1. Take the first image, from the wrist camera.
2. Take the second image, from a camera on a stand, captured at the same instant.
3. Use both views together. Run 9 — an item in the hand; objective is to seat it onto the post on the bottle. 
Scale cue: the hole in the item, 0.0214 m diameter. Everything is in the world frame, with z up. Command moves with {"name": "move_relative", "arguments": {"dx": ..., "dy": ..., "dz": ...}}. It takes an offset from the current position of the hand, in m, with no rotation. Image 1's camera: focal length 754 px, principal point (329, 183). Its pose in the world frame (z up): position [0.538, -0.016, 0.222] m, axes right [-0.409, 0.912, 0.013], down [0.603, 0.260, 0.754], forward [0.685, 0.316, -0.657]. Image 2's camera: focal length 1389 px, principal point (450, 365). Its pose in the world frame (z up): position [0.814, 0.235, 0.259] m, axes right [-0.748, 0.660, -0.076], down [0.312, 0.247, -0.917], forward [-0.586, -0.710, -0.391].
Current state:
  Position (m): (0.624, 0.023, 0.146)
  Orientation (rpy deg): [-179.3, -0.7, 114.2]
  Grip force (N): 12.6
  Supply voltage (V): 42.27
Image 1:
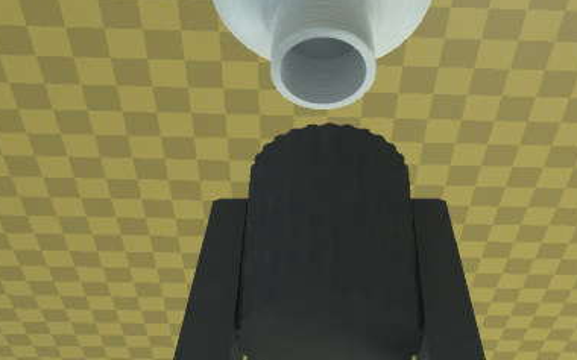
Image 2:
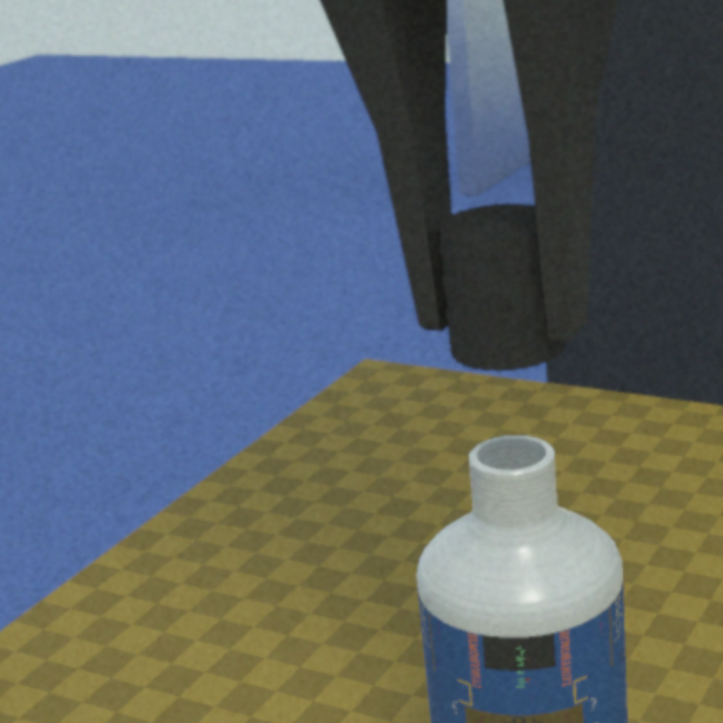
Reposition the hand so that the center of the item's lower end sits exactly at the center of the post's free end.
{"name": "move_relative", "arguments": {"dx": 0.000, "dy": -0.001, "dz": -0.026}}
